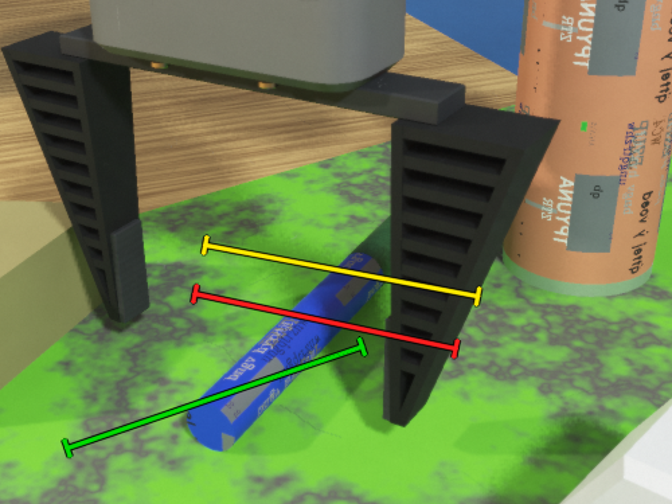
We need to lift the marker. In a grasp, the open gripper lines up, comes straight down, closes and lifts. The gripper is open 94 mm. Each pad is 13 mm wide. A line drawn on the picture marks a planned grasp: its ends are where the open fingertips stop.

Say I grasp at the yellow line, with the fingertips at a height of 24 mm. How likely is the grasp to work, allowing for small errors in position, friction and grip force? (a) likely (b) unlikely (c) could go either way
b
